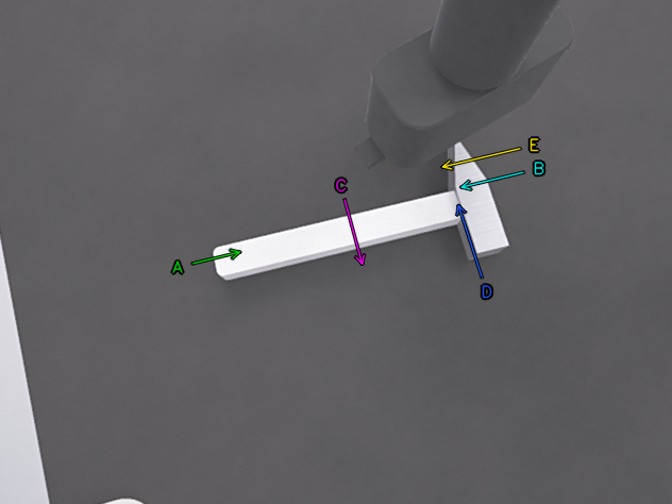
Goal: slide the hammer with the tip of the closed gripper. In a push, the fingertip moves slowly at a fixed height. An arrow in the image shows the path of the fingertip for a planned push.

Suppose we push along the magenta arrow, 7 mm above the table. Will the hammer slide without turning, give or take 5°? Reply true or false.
false
